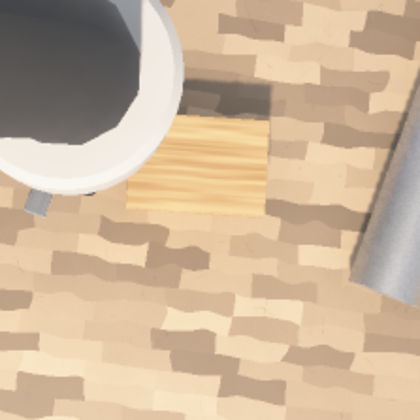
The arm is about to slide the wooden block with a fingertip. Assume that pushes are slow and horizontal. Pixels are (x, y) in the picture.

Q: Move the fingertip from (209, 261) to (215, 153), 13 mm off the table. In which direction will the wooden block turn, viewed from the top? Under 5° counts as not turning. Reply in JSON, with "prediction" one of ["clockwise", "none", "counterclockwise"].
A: {"prediction": "counterclockwise"}
